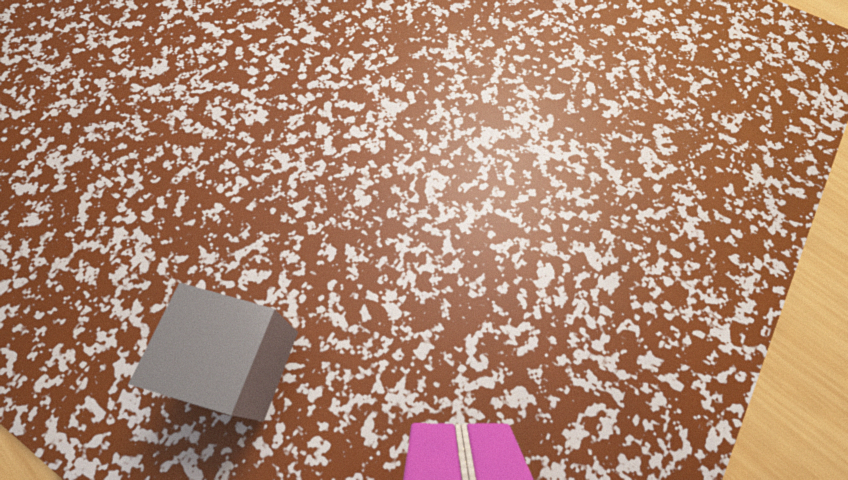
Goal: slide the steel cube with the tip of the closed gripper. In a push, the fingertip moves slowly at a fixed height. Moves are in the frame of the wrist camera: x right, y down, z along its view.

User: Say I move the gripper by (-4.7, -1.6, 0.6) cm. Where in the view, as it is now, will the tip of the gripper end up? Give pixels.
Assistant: (245, 361)

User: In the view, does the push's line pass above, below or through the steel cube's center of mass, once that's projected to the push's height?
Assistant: Through it

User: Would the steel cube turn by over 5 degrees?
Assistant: No.
